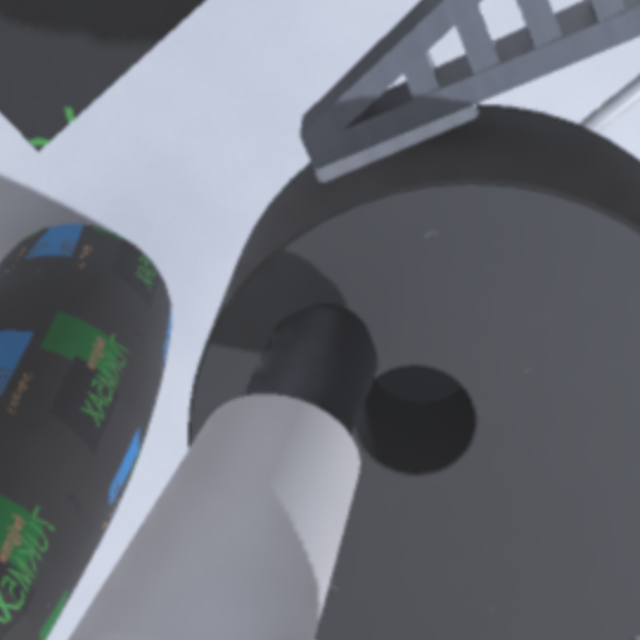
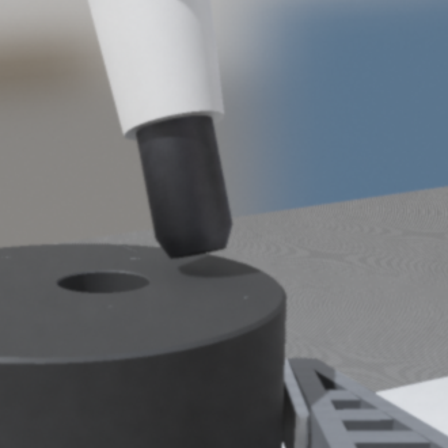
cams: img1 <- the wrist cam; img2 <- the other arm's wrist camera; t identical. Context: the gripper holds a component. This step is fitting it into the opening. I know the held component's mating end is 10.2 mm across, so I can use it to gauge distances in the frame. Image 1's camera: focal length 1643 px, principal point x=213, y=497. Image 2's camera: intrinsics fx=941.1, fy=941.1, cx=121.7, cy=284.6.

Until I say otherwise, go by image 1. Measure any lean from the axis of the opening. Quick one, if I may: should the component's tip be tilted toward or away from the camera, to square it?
Away
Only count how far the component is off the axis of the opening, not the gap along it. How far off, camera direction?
9 mm too close to the camera.
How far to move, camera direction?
9 mm away from the camera.
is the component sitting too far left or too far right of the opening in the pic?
too far left
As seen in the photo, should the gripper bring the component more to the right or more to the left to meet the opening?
It should bring it more to the right.
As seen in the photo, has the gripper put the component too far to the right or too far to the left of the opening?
It has put it too far to the left.
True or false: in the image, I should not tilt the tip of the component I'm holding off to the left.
False
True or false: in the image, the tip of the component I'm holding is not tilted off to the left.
True
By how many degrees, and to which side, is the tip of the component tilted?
9° to the right
